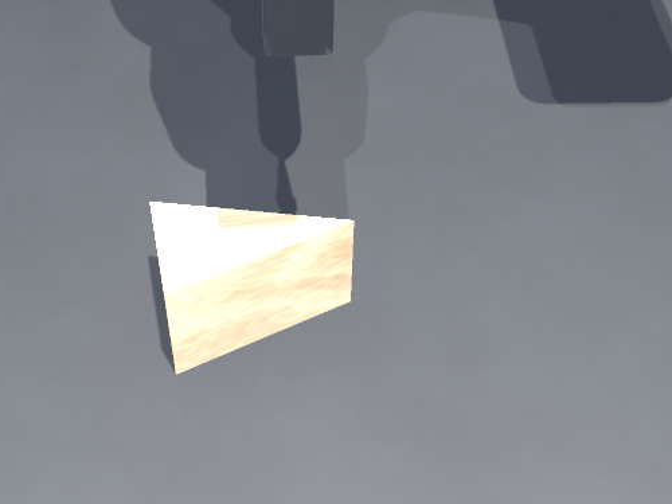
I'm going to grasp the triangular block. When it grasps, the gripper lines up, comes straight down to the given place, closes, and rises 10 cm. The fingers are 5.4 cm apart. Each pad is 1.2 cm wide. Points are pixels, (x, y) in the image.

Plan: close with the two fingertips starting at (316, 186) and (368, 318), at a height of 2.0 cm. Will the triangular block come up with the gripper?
Yes.
